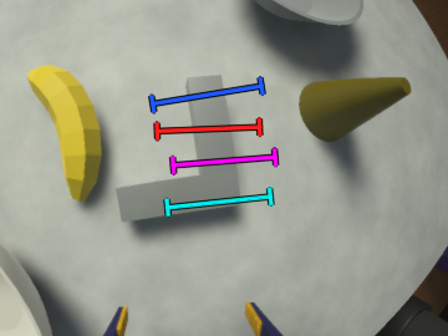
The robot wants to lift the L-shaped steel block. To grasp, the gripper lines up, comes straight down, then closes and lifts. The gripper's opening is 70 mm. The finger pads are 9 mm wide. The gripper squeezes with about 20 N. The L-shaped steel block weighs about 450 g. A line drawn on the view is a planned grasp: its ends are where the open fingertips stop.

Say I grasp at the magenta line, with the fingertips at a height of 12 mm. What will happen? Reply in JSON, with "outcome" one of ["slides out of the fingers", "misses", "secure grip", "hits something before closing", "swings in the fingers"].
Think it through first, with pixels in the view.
Open fingertips: (173, 165) and (275, 157)
Way in: clear.
The fingers overlap it by 7 mm from their tips.
Width at the pads: 21 mm
Once gripped, the pads press on it head-on.
Weight: about 450 g
Center of mass: (193, 162), 16 mm horizontally from the middle of where it's gripped
The pads can hold that.
Answer: {"outcome": "secure grip"}
